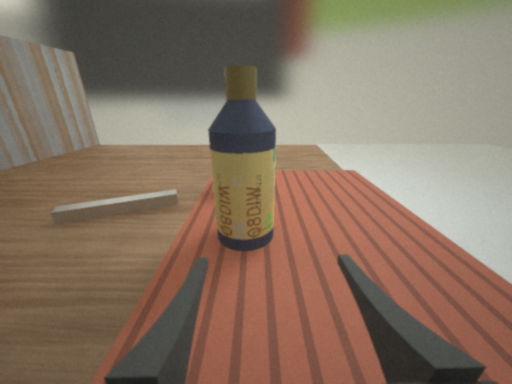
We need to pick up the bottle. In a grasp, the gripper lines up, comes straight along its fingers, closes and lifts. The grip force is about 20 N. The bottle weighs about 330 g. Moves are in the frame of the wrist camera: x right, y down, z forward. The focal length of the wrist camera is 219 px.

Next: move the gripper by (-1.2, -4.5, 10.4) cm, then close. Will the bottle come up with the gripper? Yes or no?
No

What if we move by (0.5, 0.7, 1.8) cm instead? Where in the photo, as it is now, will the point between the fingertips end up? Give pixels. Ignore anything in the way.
(279, 262)

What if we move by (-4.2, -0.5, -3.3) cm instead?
(165, 272)

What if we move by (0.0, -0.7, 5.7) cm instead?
(267, 228)

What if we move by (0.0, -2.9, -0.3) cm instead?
(273, 204)
